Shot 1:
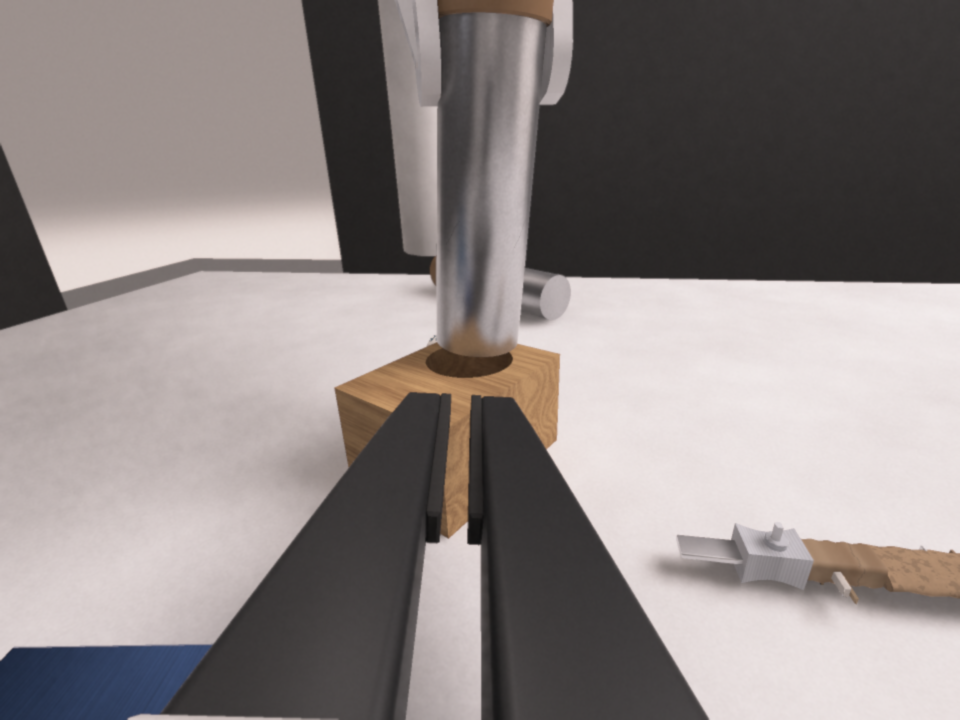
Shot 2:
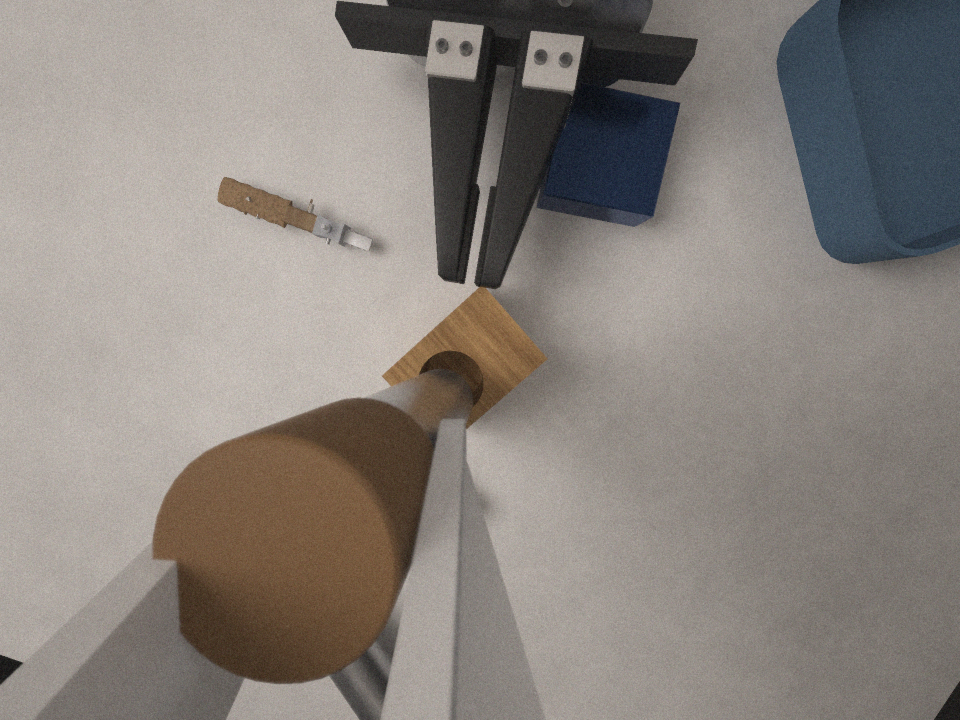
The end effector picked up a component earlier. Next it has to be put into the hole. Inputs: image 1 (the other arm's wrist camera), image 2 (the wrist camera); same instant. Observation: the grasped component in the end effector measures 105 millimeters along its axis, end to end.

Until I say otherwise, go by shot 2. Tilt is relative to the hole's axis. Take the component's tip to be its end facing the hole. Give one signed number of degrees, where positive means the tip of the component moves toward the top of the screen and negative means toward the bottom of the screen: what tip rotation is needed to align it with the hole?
4

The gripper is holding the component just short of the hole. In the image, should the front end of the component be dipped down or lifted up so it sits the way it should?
up

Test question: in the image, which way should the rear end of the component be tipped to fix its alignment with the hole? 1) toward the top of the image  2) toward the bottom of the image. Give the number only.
2

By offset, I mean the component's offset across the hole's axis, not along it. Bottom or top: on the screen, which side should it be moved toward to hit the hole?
top

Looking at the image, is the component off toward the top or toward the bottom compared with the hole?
It's off toward the bottom of the image.

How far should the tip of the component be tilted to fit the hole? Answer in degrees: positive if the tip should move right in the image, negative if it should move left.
-4°

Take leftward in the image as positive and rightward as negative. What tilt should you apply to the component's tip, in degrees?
4°

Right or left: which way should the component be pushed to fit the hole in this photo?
It should be pushed to the right.
